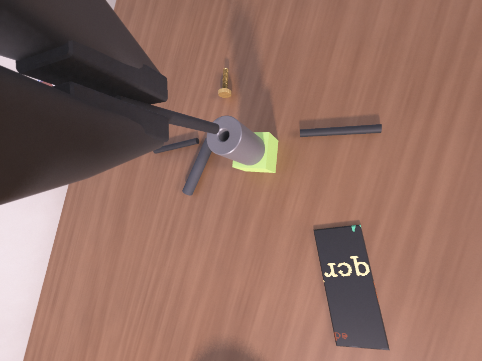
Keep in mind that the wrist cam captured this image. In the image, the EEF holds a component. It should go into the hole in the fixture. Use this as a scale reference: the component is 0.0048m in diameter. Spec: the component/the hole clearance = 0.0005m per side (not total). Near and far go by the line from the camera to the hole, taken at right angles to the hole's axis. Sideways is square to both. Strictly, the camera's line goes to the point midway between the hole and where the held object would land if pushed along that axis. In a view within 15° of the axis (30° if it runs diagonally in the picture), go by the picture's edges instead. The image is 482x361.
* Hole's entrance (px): (223, 135)
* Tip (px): (215, 128)
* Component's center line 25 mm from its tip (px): (169, 117)
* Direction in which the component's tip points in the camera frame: [0.56, -0.02, 0.83]
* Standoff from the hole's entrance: 4.3 mm
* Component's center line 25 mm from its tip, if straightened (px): (178, 107)
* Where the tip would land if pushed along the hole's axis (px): (220, 131)
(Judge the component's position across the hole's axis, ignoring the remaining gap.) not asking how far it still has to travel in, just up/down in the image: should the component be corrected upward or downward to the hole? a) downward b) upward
a
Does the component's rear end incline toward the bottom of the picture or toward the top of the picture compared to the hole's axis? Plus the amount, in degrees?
Down, 10°
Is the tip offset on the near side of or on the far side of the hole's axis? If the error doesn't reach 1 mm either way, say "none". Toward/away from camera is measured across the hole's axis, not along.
Far side
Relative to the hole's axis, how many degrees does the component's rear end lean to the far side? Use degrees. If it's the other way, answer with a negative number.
+5
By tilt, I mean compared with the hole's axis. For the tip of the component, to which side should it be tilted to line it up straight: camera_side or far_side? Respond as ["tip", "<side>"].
["tip", "far_side"]
